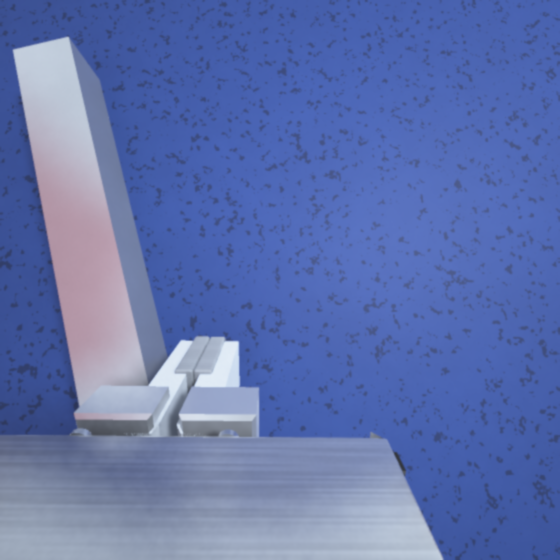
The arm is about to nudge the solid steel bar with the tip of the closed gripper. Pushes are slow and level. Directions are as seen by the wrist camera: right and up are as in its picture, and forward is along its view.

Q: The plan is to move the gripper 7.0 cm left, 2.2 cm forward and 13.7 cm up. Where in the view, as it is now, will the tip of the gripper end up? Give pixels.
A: (88, 86)

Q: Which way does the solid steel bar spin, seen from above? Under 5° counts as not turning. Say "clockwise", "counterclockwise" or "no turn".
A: no turn

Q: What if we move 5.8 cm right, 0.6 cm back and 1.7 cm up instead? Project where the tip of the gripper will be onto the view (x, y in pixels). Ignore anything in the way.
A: (348, 324)

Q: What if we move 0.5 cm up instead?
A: (211, 349)

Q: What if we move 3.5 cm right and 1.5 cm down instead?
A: (290, 395)
